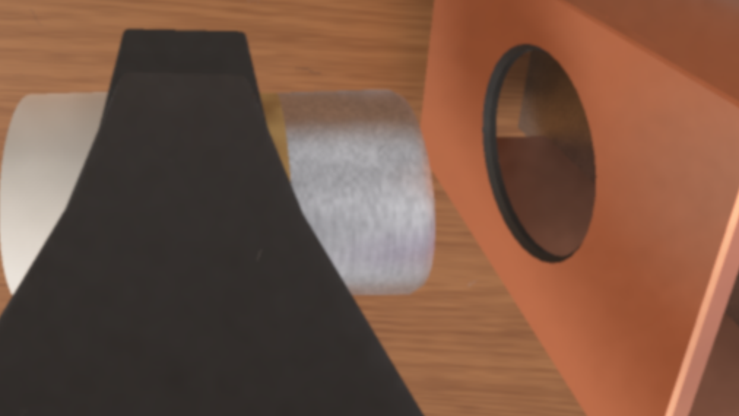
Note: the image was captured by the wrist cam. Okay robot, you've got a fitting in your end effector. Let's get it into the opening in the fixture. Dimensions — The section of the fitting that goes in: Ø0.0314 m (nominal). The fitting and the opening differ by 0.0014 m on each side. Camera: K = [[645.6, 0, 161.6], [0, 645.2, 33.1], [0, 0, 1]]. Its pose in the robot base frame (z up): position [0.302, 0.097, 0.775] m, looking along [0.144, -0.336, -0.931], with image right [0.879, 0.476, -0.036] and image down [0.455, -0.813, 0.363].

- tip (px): (402, 187)
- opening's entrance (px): (529, 150)
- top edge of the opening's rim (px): (516, 51)
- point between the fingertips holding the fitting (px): (181, 159)
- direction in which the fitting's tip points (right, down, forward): [1.00, -0.04, -0.07]
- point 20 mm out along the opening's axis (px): (409, 152)
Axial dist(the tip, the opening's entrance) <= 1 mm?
no
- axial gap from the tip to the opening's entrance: 24.0 mm
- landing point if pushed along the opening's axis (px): (557, 185)
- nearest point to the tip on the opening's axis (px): (386, 153)
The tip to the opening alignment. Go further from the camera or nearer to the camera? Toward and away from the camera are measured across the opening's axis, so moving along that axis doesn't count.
further
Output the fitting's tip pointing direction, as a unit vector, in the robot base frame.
[0.85, 0.53, 0.02]
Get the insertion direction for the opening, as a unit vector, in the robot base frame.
[0.86, 0.52, 0.00]
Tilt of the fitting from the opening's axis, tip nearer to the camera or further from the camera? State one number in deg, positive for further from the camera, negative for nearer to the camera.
-1
